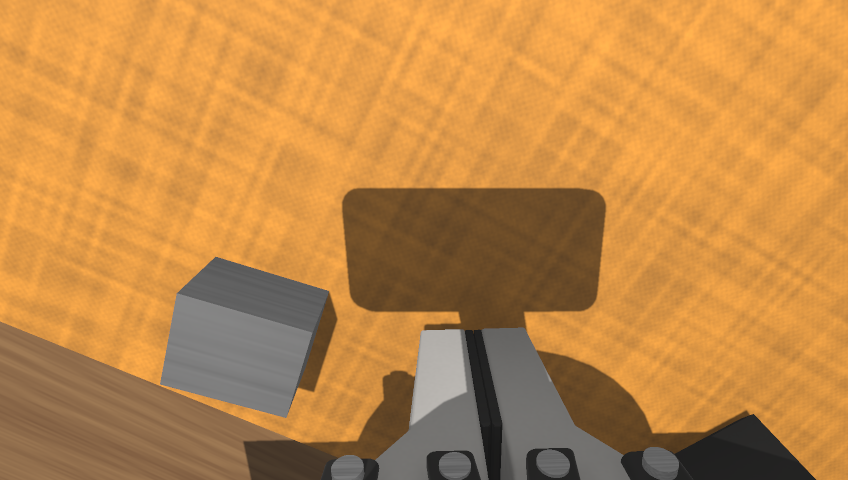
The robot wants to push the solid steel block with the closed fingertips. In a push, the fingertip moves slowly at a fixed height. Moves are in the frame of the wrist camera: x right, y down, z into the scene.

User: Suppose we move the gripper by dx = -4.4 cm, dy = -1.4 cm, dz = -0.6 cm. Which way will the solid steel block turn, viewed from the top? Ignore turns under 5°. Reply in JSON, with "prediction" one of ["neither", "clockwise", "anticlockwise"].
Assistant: {"prediction": "anticlockwise"}

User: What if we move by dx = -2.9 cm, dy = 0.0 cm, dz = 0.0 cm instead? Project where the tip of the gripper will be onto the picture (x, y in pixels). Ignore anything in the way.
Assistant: (348, 364)

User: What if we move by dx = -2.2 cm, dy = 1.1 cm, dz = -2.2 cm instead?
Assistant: (363, 453)
